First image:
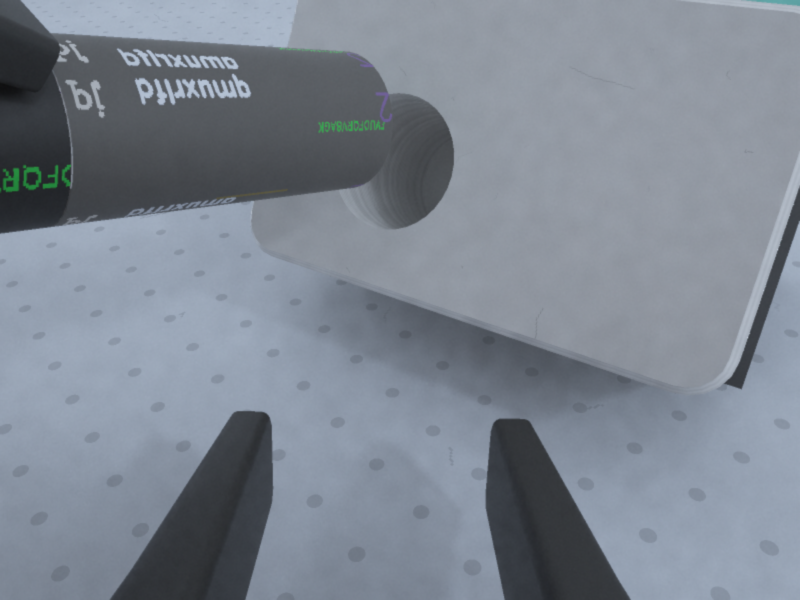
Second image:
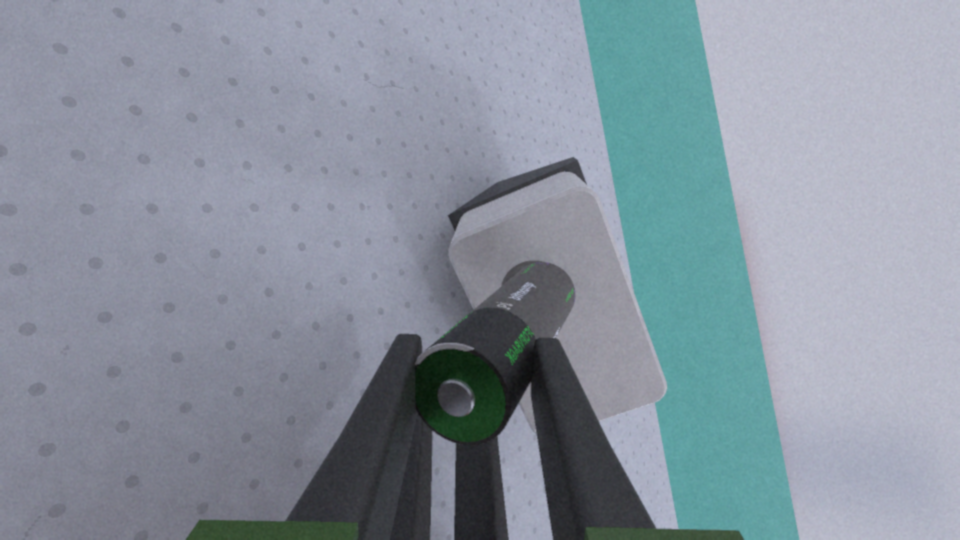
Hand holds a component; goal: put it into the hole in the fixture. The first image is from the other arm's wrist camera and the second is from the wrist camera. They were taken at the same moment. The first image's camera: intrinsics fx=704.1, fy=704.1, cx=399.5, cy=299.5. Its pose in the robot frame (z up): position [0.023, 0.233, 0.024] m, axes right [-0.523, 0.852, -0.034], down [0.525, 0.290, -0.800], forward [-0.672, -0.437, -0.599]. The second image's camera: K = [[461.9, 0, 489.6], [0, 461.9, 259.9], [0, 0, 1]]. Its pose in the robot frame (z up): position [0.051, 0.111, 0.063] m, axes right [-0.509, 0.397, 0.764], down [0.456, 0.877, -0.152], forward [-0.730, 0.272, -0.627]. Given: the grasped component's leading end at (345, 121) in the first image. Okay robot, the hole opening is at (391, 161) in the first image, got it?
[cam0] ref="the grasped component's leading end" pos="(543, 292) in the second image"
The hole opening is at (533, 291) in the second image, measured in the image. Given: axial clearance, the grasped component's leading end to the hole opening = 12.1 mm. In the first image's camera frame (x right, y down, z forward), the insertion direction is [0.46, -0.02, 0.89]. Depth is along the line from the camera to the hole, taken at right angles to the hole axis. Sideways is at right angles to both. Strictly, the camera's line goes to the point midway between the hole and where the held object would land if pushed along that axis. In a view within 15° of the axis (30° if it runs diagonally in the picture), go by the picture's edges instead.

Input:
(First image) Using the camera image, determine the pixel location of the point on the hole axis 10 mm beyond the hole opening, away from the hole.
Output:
(362, 152)
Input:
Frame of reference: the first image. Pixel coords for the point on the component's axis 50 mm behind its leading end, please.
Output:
(11, 133)
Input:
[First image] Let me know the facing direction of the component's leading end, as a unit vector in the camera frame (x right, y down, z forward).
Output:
[0.67, -0.21, 0.71]
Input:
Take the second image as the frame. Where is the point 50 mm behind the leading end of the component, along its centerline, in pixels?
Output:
(492, 353)
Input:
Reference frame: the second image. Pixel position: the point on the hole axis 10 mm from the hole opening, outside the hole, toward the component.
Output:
(535, 302)
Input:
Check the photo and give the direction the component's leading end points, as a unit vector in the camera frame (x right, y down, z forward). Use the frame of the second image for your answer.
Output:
[0.34, -0.21, 0.92]
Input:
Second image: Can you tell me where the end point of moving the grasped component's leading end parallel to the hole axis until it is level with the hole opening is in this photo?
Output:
(540, 280)
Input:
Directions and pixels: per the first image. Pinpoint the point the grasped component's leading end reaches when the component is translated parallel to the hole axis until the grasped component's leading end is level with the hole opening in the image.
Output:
(382, 135)
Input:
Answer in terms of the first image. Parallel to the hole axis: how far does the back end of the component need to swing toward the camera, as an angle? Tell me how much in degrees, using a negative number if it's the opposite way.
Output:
10
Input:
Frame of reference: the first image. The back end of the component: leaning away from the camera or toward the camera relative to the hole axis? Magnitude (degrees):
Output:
away, 10°
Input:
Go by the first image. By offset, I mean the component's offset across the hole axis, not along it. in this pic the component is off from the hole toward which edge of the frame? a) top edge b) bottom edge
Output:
a
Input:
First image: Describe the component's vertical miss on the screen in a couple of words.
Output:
Too far up
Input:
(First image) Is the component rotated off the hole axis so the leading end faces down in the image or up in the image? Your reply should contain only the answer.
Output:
up
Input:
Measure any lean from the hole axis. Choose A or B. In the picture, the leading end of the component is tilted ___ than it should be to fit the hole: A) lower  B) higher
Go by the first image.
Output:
B
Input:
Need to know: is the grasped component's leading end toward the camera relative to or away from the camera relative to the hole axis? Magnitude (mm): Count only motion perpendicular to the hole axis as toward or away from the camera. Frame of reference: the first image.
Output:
away, 3.4 mm
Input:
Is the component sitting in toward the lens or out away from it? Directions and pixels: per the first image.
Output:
out
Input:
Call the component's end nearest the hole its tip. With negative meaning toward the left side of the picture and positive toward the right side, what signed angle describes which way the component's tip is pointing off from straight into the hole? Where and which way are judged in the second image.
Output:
+17°
